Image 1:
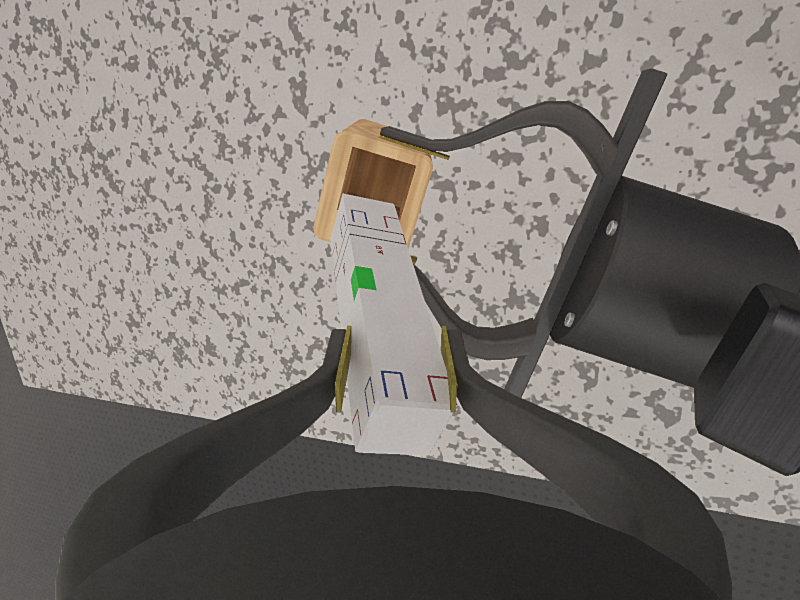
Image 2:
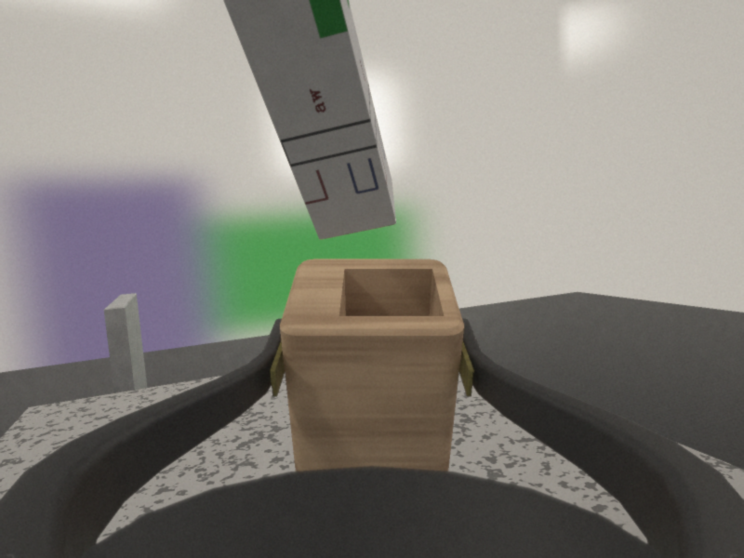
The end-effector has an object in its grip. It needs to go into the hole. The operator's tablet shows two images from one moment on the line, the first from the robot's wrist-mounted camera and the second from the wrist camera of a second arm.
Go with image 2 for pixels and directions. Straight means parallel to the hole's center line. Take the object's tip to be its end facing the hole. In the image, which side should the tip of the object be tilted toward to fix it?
Left
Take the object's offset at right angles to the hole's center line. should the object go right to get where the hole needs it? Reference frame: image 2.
yes
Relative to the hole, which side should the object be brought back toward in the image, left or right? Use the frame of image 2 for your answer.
Right
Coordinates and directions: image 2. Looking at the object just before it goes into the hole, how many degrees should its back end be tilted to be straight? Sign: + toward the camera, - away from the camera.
-16°
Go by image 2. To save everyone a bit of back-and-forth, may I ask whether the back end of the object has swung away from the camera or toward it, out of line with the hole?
Toward
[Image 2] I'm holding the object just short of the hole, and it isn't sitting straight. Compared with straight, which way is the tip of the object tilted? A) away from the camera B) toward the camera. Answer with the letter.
A
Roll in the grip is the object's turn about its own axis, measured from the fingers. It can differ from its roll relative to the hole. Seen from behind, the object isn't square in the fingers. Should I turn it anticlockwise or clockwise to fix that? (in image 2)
anticlockwise
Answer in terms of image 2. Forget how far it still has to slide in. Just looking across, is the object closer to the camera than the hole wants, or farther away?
farther away
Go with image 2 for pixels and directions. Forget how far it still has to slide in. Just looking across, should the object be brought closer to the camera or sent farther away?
closer
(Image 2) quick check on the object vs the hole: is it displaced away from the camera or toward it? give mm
away from the camera, 1.4 mm
